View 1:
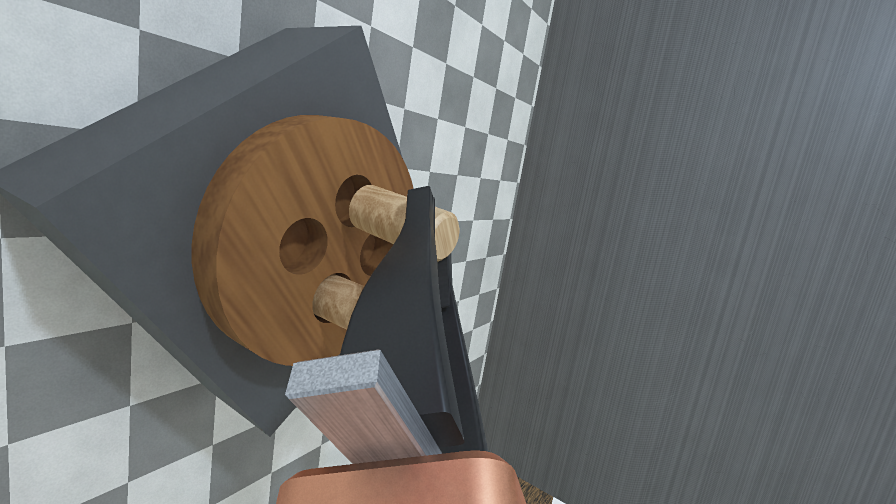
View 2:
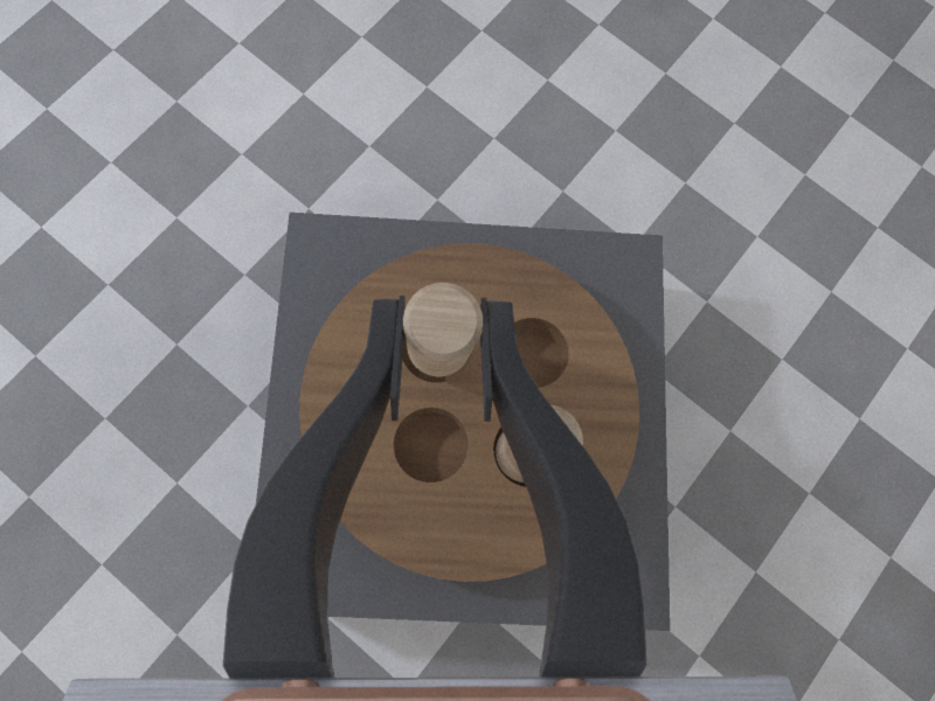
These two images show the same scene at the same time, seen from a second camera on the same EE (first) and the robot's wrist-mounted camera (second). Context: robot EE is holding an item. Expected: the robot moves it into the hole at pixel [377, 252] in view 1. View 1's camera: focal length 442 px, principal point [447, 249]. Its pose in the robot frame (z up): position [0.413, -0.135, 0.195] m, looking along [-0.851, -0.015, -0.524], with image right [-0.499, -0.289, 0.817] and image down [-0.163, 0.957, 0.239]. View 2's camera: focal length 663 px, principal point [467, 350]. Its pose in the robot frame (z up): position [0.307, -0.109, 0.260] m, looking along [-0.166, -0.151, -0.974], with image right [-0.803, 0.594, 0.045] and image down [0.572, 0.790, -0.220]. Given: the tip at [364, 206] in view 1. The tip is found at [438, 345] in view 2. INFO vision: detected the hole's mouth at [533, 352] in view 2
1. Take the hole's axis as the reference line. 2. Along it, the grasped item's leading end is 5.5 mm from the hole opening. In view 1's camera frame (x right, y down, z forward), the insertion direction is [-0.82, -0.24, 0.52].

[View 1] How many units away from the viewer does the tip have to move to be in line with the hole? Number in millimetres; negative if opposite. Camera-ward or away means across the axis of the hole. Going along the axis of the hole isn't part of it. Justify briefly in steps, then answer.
View 1: tip at [364, 206], hole at [377, 252]
View 2: tip at [438, 345], hole at [533, 352]
Let g be the gap along the axis, d the offset away from view 1's camera, and s the offset downward in view 1
s ≈ -17.5 mm
In view 1 it looks -10.9 mm out along the axis: 0.77 g + 0.64 d + 0.04 s = -10.9
In view 2 it looks -13.2 mm out along the axis: 0.26 g + 0.91 d - 0.33 s = -13.2
Solving: g = 5.4 mm, d = -22.4 mm
Final answer: 22.4

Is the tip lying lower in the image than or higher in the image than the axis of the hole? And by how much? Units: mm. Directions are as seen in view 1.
17.5 mm higher

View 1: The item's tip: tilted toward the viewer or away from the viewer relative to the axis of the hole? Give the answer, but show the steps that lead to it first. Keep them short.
Tip at [364, 206]
30 mm back along its center line: [419, 227]
If it were straight, that would be at [423, 221]
The difference has a component of 1.8 px toward the viewer
At about 1.6 px/mm, that's 1.8 / 1.6 = 1.1 mm
Its back end leans asin(1.1 / 30) = 2° that way, so its tip points away from the viewer
Final answer: Away

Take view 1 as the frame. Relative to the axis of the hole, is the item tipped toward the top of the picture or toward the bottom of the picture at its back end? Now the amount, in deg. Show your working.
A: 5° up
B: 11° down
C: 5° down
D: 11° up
Tip at [364, 206]
30 mm back along its center line: [419, 227]
If it were straight, that would be at [423, 221]
The difference has a component of 7.2 px toward the bottom of the picture
At about 2.72 px/mm, that's 7.2 / 2.72 = 2.6 mm
Its back end leans asin(2.6 / 30) = 5° that way, so its tip points toward the top of the picture
Final answer: C

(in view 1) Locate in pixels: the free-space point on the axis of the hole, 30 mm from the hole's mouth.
[430, 270]

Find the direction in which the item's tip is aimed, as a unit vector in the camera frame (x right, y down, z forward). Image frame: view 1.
[-0.77, -0.32, 0.56]

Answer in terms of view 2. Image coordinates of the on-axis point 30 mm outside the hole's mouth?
[549, 327]

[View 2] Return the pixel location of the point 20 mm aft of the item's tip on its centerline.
[440, 335]

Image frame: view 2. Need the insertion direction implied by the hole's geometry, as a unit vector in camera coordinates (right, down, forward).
[-0.05, 0.22, 0.97]

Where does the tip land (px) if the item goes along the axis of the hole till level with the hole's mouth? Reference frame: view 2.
[438, 349]

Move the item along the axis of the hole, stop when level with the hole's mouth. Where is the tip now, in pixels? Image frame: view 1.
[355, 203]

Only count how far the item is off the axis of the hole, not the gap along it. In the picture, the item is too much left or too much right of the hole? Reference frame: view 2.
Too much left

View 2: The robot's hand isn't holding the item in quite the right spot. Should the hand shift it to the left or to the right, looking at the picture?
It should shift it to the right.
